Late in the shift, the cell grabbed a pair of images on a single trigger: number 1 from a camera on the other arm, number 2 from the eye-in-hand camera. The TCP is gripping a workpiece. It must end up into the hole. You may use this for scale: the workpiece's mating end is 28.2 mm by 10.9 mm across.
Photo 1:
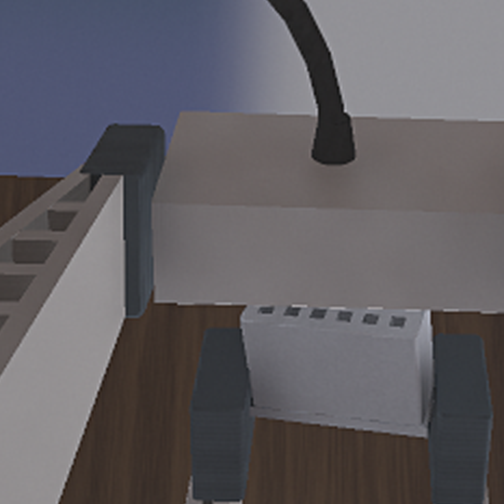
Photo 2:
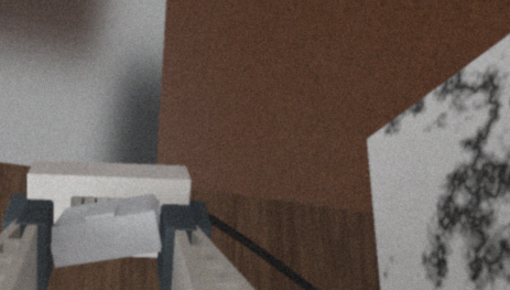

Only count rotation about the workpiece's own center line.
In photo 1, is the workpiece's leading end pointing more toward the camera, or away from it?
toward
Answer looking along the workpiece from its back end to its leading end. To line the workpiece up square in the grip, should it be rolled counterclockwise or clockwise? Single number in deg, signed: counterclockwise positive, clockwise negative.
-14
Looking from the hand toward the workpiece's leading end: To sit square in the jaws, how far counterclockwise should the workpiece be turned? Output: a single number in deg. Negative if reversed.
-14
